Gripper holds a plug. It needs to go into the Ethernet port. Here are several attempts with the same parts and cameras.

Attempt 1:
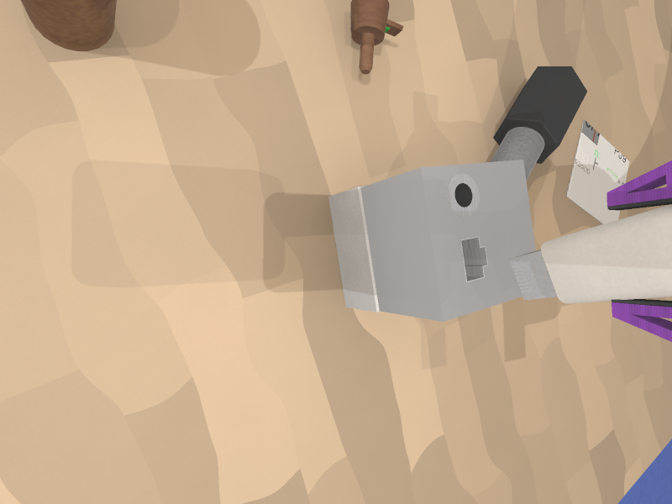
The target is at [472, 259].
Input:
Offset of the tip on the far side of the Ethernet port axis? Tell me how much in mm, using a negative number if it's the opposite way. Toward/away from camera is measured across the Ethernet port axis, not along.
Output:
5.3
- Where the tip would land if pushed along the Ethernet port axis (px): [485, 275]

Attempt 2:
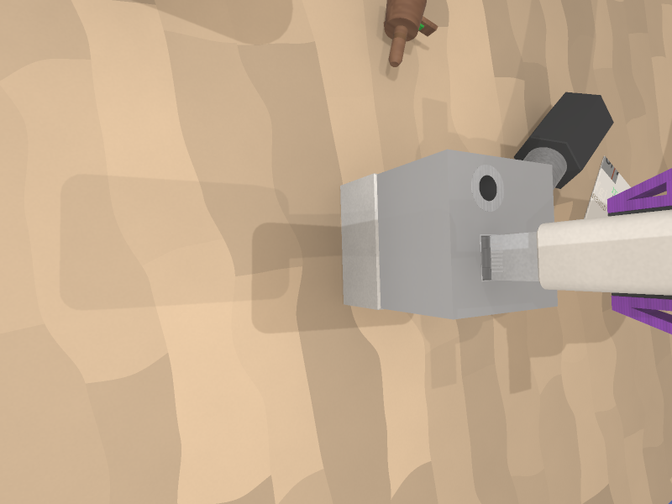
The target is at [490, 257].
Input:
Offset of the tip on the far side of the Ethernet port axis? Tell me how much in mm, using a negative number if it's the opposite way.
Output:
-0.1
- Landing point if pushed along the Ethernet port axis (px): [490, 258]

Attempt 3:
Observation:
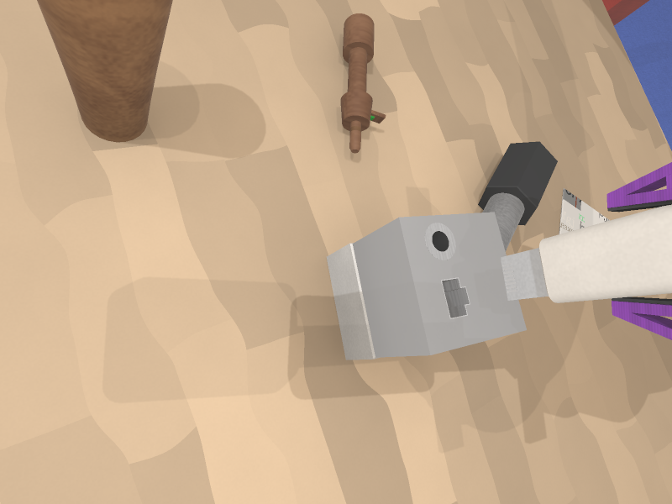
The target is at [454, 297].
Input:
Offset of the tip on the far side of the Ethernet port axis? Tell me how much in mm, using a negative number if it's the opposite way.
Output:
-0.9
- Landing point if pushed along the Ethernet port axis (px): [450, 292]

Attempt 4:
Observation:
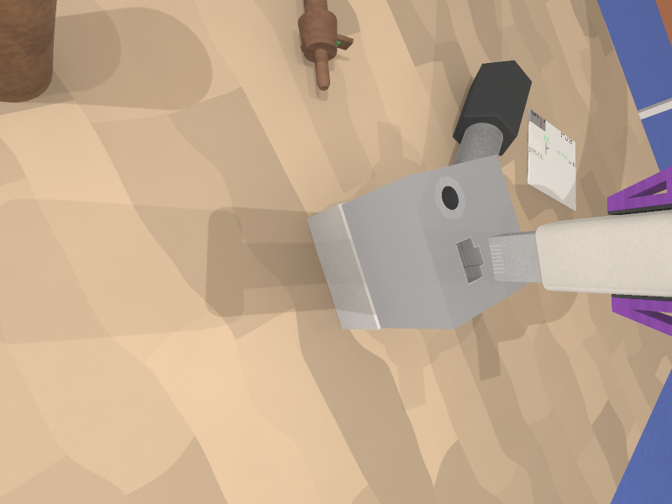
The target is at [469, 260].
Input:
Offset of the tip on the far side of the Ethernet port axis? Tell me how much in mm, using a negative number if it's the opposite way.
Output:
-1.7
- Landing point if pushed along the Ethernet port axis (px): [465, 262]
